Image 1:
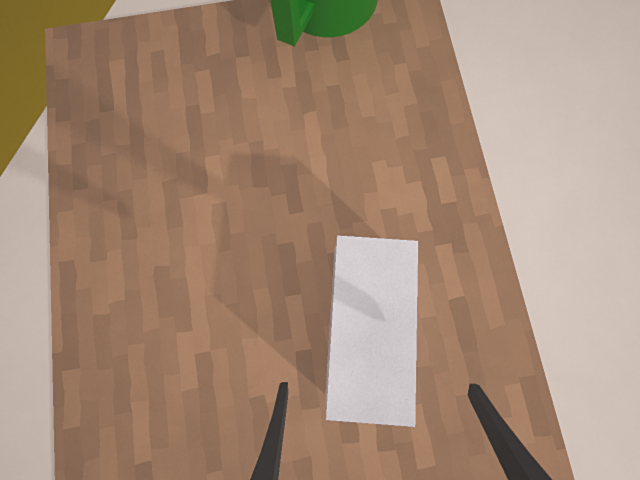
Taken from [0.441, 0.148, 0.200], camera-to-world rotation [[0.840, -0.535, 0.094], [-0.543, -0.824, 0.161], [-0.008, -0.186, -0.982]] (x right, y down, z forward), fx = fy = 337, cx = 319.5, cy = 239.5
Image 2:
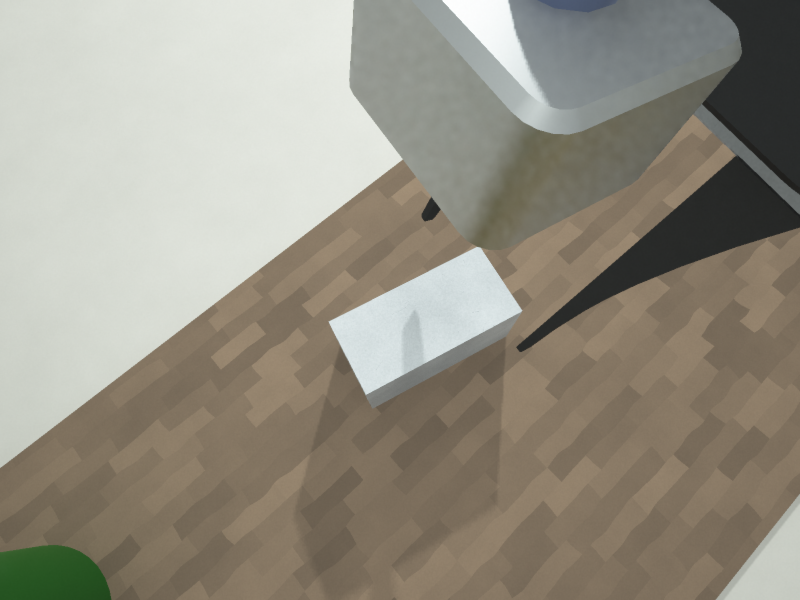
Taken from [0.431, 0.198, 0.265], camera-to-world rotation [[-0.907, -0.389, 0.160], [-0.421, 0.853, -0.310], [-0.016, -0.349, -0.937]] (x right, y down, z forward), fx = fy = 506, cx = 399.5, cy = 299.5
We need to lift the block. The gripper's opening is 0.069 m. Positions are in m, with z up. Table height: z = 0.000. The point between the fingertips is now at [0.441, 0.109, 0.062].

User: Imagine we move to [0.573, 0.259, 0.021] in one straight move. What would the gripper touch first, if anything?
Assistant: Nothing
